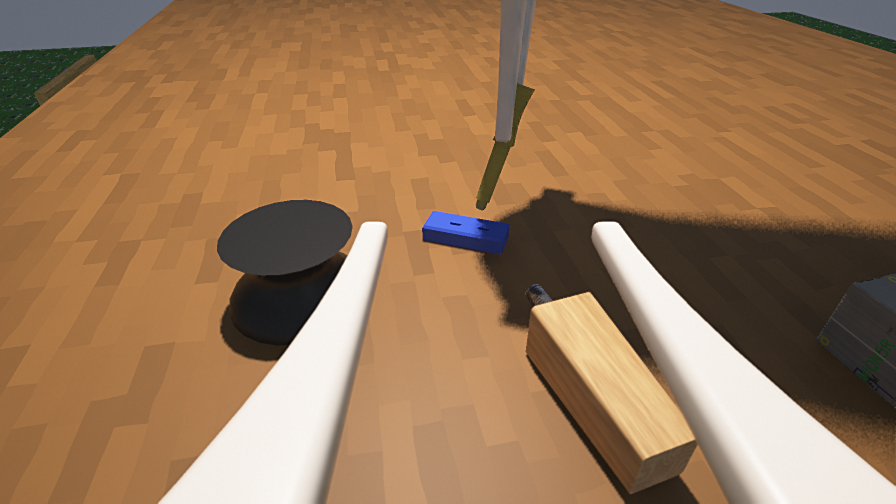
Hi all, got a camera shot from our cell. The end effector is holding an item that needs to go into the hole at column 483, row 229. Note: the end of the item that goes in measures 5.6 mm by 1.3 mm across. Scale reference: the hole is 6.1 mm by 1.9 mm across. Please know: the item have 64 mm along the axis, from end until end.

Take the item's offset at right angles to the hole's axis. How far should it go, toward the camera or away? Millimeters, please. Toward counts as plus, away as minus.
+9.2 mm
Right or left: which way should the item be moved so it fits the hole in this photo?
right
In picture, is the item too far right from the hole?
No
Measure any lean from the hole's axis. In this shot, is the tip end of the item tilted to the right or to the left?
It's tilted to the left.
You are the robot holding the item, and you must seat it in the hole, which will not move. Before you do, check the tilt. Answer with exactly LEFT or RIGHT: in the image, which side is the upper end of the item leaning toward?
RIGHT
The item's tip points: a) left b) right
a
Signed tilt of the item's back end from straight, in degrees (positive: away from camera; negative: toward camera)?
+12°
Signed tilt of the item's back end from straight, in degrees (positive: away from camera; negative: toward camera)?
+12°
